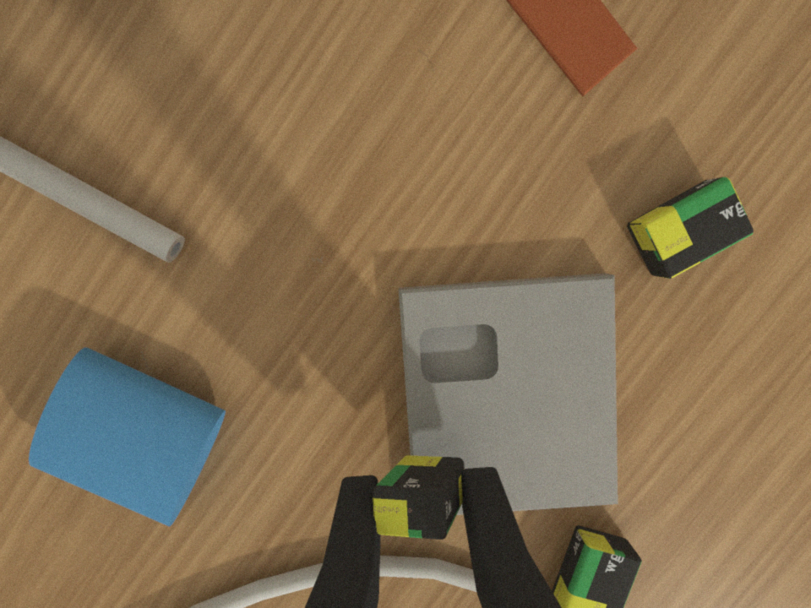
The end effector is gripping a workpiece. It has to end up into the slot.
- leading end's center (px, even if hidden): (434, 476)
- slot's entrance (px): (459, 353)
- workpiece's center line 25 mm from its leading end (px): (409, 511)
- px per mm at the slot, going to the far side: 3.3
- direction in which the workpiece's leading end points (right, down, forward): [0.29, -0.01, 0.96]
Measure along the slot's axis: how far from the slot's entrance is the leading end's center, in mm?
Hard to tell when looking along the axis: about 5 to 21 mm. A look from the side would settle it.
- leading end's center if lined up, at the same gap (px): (462, 360)
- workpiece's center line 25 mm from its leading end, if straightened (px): (440, 525)
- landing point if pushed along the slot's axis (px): (432, 465)
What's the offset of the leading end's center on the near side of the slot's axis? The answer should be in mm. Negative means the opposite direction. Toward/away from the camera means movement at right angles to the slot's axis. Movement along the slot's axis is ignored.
-31.5
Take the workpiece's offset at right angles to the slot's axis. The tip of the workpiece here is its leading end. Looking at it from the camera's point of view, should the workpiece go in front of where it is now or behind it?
front
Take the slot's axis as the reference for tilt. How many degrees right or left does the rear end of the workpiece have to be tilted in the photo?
15° right.
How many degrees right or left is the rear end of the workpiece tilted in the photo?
15° left.
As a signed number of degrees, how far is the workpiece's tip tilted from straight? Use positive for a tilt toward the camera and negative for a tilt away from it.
-11°
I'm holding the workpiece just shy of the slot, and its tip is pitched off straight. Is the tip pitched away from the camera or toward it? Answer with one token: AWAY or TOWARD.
AWAY
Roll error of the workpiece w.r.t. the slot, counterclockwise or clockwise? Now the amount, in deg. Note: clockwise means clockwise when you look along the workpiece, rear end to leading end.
0°
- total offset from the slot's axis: 35.1 mm
